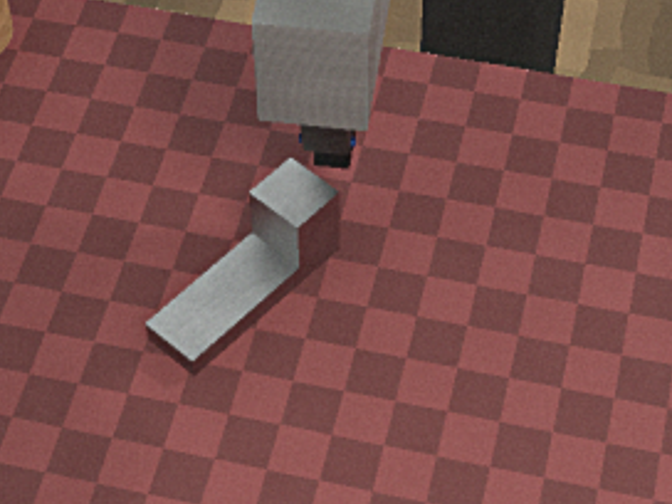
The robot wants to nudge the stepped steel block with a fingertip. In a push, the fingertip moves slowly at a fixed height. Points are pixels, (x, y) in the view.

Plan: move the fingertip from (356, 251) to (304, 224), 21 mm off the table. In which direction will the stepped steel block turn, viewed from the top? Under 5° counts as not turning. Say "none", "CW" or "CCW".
CCW
